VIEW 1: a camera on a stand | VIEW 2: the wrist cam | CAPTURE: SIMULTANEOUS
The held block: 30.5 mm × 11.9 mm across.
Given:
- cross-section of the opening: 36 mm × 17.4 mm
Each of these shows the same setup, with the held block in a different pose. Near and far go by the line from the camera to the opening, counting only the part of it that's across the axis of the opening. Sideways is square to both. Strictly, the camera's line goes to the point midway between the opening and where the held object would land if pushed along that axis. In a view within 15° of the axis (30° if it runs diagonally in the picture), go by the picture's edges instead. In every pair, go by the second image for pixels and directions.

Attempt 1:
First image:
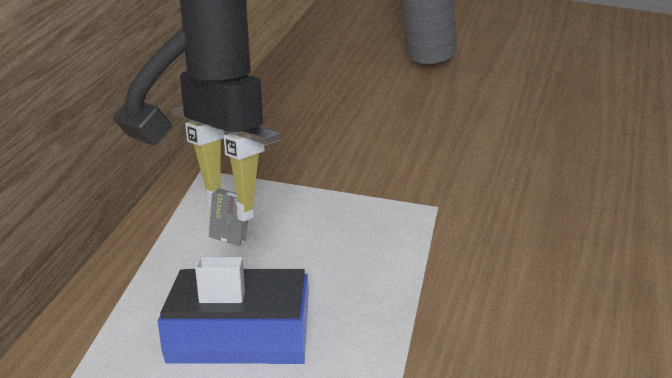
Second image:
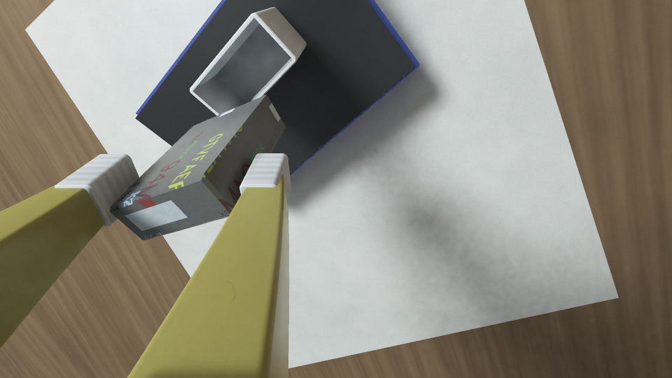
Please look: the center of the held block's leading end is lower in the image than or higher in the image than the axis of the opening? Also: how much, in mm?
12.1 mm lower
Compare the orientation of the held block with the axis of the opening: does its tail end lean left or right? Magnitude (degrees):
7° left
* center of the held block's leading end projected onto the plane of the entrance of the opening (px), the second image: (252, 108)

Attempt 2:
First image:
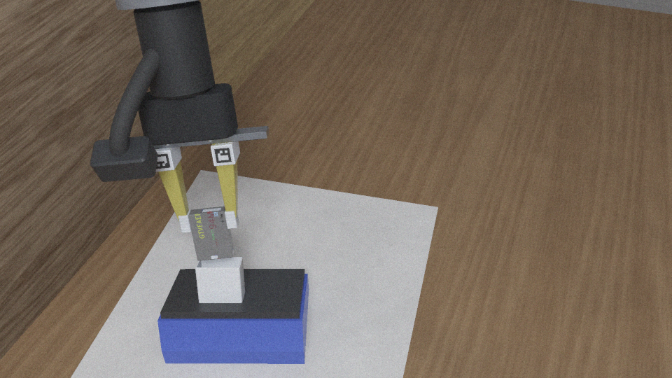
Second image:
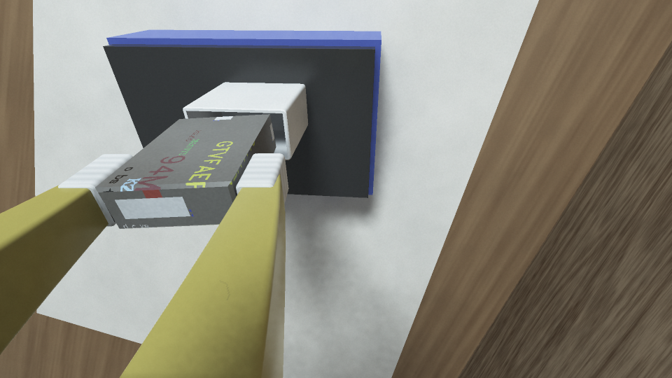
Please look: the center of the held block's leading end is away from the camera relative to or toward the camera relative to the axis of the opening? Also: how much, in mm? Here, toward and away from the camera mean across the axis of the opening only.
3.8 mm toward
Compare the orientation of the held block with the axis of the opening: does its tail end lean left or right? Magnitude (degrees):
4° right
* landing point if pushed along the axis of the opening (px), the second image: (238, 123)

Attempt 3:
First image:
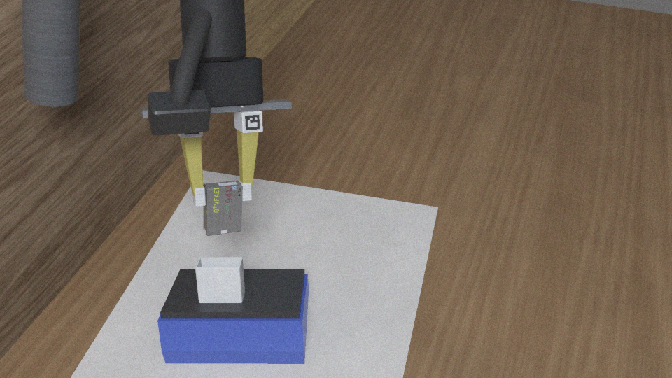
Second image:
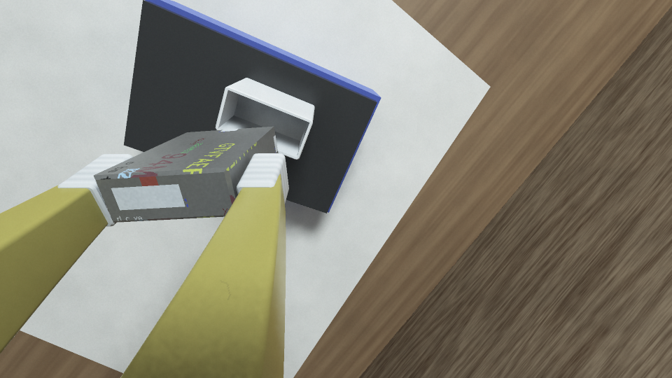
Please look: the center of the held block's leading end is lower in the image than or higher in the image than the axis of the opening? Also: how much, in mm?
0.1 mm higher
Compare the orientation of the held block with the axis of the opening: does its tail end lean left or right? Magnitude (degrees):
5° left
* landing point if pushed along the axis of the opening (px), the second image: (252, 125)

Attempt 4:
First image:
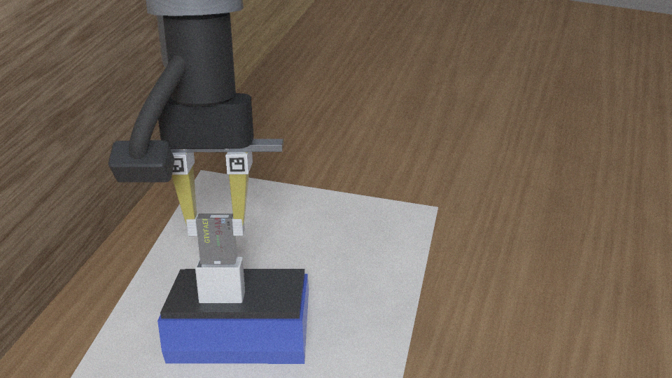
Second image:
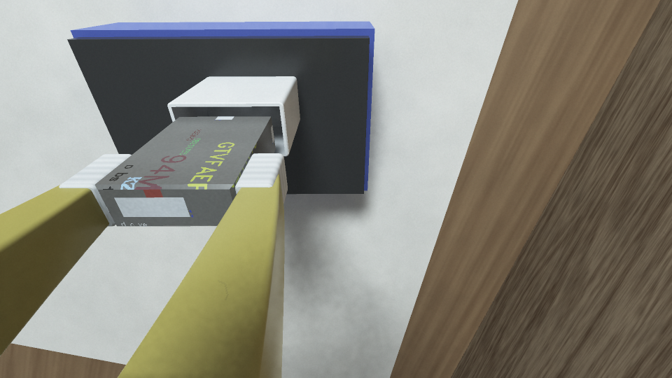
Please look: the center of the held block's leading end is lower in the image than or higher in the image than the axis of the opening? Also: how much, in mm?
0.0 mm
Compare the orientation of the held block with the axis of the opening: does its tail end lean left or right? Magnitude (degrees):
0°
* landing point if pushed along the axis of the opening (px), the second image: (230, 131)

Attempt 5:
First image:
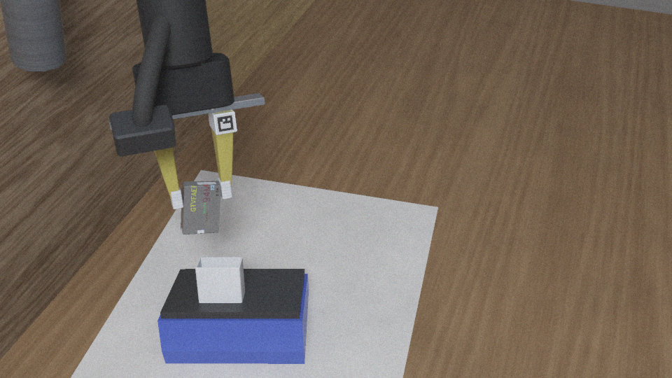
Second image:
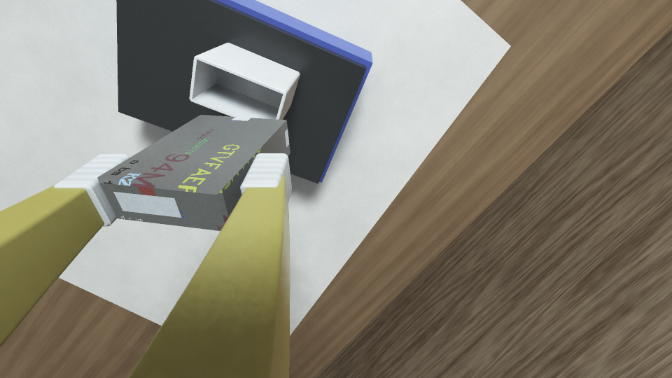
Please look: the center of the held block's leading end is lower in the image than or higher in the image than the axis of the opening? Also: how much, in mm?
2.9 mm lower
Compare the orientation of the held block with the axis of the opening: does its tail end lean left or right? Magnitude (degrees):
7° left
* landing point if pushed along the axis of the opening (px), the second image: (269, 104)
